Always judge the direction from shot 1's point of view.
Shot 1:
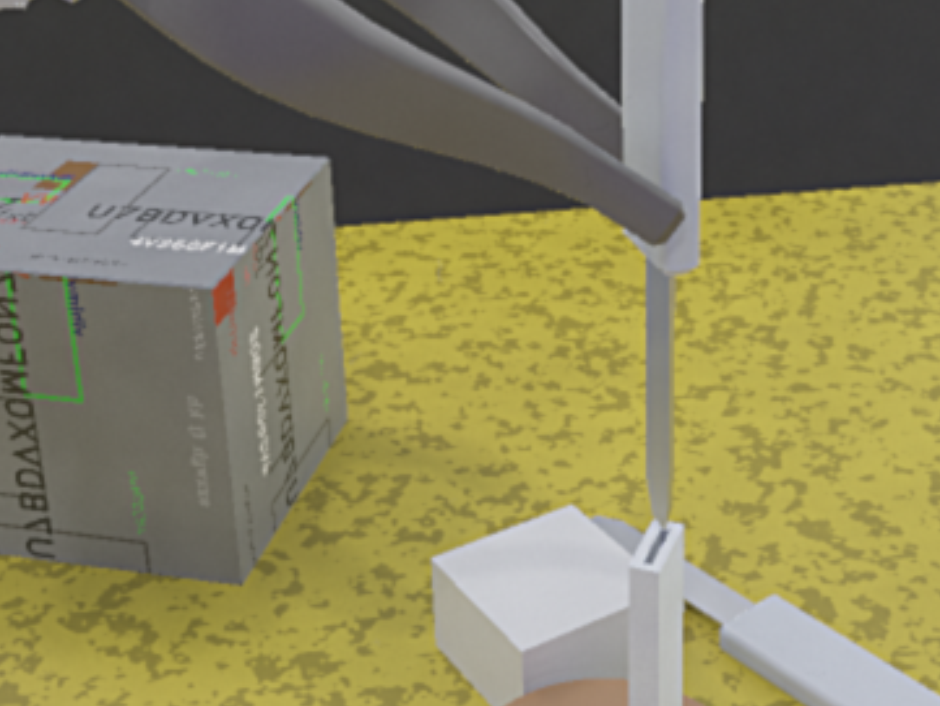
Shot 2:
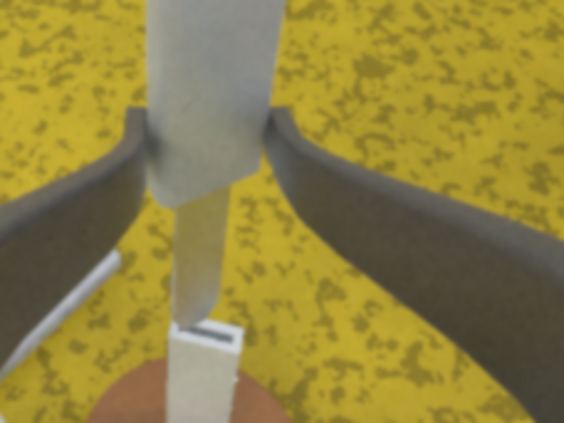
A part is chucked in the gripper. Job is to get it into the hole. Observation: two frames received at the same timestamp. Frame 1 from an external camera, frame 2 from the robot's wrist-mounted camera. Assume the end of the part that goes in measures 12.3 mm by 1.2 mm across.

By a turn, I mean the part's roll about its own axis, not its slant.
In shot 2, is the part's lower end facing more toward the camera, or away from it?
away
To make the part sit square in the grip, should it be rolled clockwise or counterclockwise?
clockwise
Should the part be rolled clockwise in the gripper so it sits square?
yes
